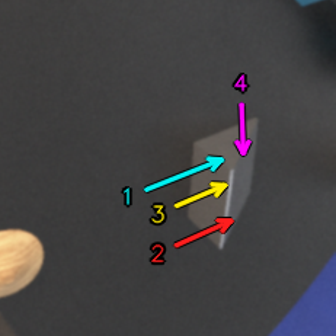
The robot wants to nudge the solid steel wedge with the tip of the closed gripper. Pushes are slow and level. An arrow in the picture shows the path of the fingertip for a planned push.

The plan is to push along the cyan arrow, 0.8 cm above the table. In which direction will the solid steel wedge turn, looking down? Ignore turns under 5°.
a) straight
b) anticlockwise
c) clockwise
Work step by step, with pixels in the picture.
The push goes from [146, 189] to [221, 159].
In the picture, it goes mostly right.
The center of mass is at [225, 181]. Projected to the push's height, it's at [220, 177].
The push's line passes above the center of mass.
Pushing right, above the center of mass, turns it clockwise.
Answer: c
